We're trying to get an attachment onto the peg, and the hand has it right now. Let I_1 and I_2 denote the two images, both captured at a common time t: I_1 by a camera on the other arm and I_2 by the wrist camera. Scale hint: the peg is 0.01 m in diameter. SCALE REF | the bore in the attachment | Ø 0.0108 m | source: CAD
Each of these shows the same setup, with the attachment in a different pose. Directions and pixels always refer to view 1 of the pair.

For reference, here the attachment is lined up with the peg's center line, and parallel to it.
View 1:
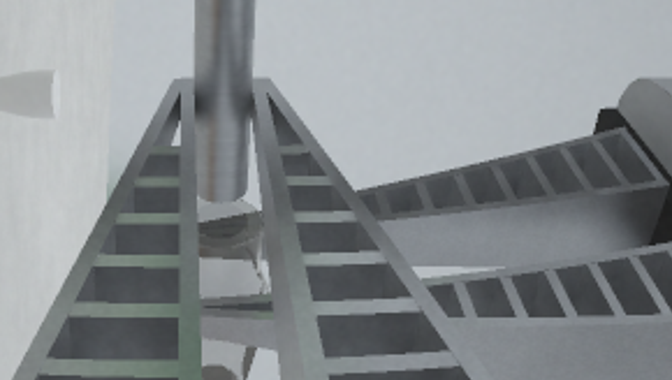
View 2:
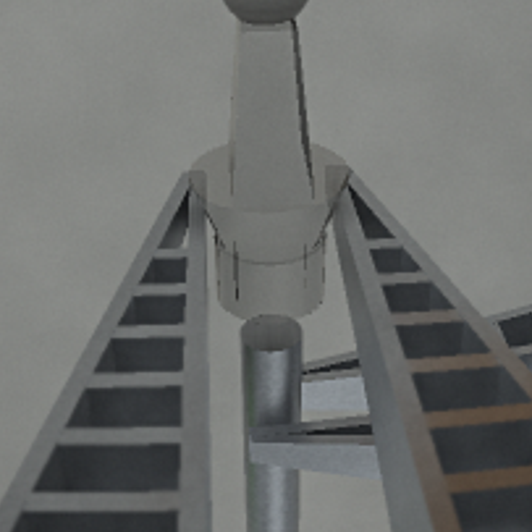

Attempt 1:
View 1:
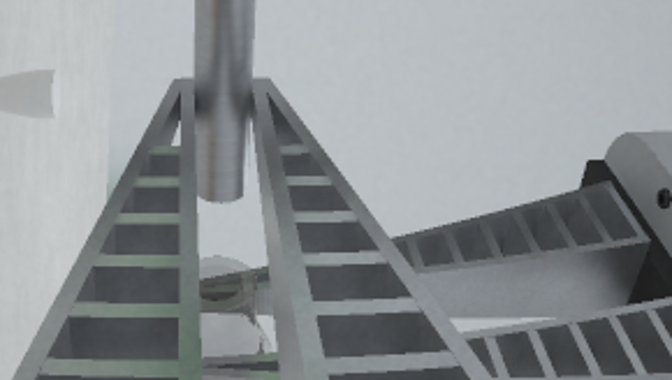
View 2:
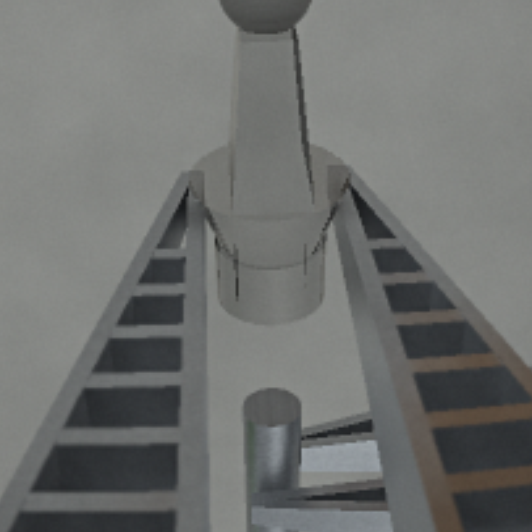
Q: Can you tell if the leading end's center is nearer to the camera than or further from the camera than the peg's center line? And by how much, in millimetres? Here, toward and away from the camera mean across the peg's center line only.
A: 0.0 mm

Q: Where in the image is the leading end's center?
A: (215,282)

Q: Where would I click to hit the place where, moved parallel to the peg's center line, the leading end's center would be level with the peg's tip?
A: (218,187)

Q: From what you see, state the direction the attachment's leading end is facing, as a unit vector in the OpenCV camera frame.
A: [-0.05, -0.89, -0.45]

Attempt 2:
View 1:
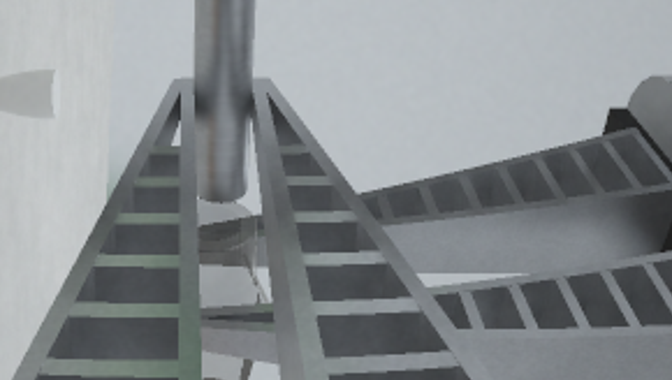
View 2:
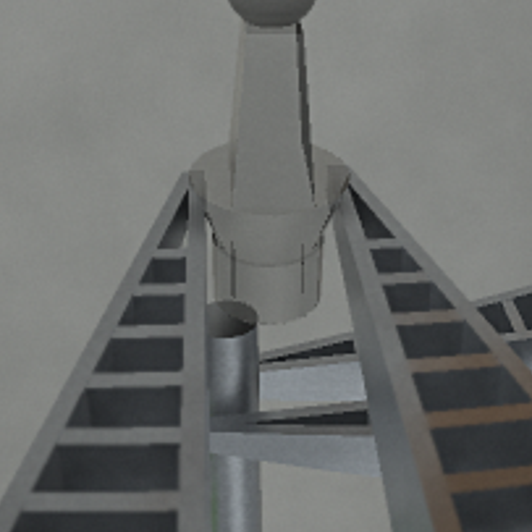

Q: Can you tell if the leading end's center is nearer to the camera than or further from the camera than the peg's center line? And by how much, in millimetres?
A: Nearer, 6.6 mm

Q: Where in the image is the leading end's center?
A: (211,223)

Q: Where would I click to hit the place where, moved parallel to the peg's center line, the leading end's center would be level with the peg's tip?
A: (211,208)

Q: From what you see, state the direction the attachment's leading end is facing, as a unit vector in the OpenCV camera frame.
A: [-0.02, -0.91, -0.42]

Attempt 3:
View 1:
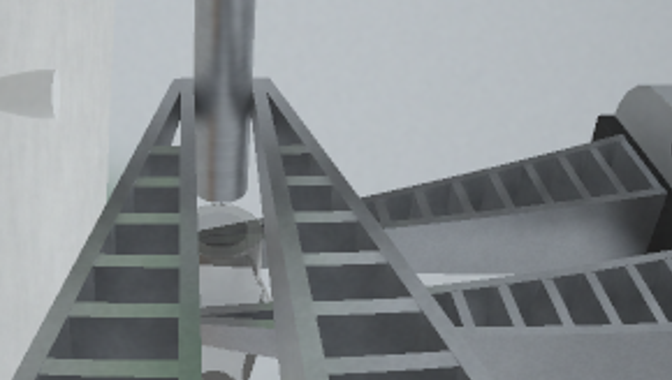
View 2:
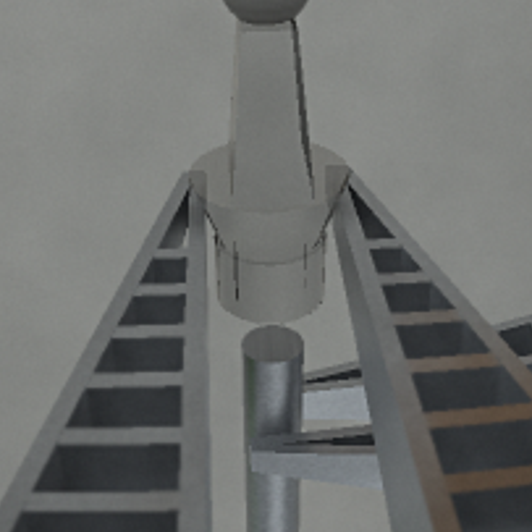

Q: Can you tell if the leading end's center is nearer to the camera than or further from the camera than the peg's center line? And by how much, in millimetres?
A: Further, 0.2 mm

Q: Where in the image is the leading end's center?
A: (219,229)

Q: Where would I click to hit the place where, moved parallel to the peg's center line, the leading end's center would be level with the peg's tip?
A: (221,186)

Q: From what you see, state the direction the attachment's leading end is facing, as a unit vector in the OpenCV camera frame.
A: [0.00, -0.89, -0.45]

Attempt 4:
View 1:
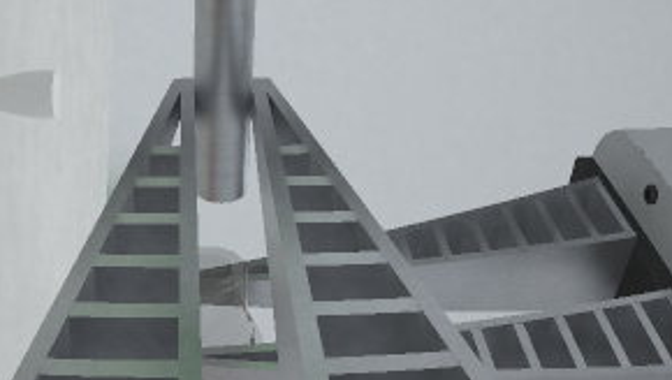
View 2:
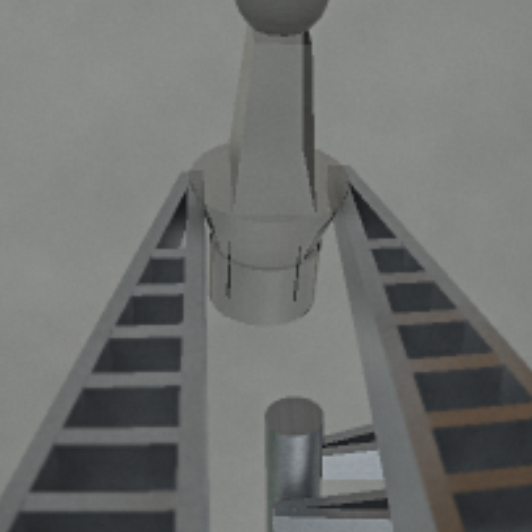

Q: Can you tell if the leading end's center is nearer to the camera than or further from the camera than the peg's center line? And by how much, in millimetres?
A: Further, 4.9 mm

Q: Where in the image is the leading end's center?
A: (206,269)

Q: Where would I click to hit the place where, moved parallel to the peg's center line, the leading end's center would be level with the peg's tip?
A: (208,171)

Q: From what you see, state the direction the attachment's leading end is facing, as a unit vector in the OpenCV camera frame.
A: [-0.06, -0.92, -0.39]

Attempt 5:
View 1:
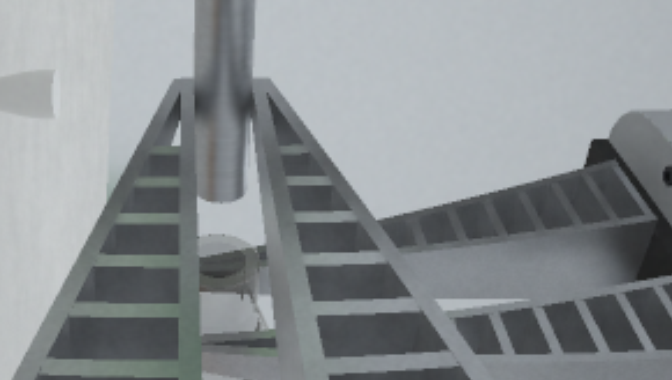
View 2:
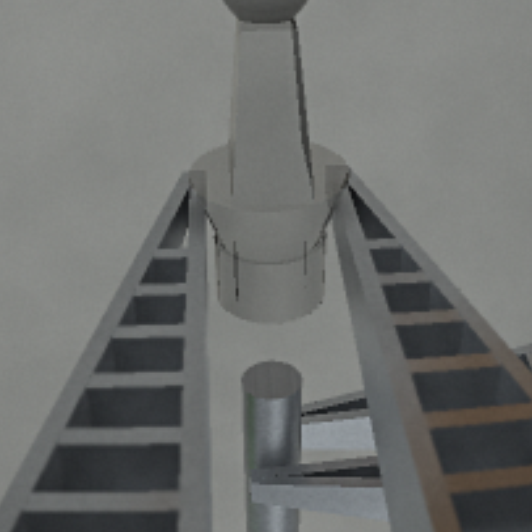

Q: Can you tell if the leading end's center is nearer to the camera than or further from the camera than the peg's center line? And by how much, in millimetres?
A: 0.0 mm

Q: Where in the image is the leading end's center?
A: (218,259)

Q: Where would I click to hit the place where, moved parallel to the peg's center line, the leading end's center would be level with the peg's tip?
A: (220,187)

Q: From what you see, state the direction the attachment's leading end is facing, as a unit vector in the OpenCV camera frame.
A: [0.00, -0.89, -0.45]
